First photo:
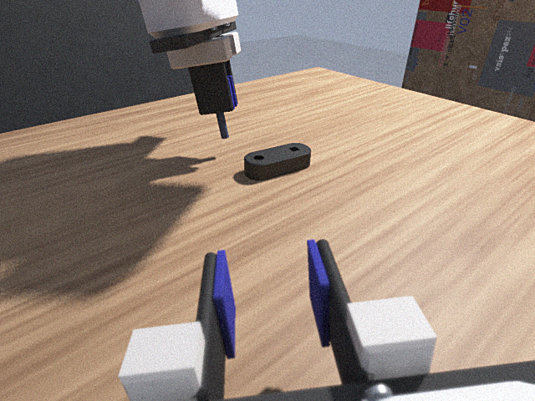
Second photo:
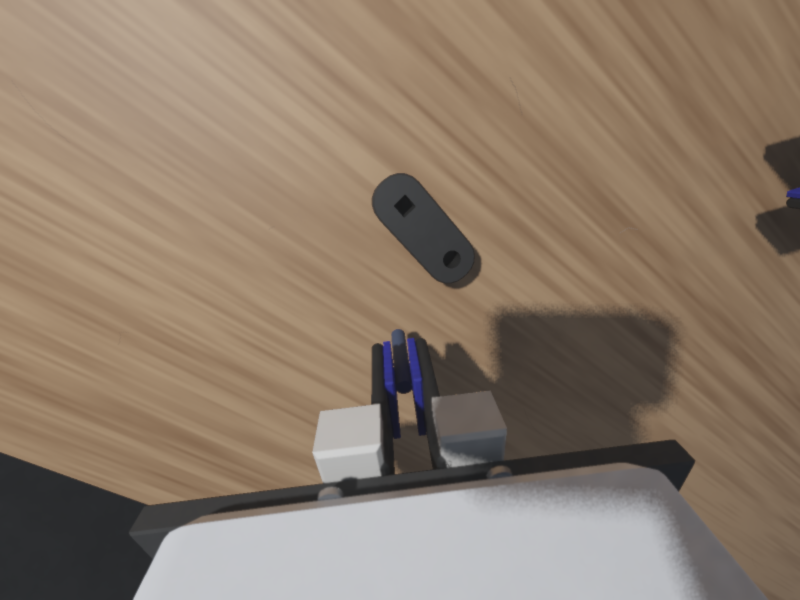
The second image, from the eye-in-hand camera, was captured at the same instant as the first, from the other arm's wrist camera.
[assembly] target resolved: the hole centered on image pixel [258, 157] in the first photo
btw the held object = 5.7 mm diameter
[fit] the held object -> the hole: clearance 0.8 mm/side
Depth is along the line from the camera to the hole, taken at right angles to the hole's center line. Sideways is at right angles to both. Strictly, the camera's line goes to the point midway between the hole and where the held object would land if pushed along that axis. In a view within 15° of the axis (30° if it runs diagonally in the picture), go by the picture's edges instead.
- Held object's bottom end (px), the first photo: (225, 137)
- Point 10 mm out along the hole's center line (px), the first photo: (258, 143)
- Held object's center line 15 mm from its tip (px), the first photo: (220, 117)
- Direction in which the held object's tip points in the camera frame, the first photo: [0.15, 0.87, 0.47]
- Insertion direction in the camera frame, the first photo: [-0.01, 0.84, 0.55]
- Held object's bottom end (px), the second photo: (398, 334)
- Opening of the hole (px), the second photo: (451, 259)
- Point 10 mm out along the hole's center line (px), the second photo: (459, 264)
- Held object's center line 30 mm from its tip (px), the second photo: (404, 386)
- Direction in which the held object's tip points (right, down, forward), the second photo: [-0.07, -0.48, 0.88]
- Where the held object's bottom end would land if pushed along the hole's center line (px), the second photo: (397, 332)
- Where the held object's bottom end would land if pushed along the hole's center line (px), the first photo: (225, 139)
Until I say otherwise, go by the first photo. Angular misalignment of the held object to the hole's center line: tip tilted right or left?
Right
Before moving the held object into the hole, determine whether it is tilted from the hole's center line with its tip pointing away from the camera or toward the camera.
Toward
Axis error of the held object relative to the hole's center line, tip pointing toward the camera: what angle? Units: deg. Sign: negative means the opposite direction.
5
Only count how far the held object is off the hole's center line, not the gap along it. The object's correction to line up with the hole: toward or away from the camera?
Toward
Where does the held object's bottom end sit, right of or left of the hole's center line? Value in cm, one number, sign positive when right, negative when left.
-2.24
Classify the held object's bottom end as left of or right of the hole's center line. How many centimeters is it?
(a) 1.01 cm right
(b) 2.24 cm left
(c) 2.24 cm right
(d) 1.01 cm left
b
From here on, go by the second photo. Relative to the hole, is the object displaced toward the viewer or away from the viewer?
Away from the viewer
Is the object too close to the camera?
No.
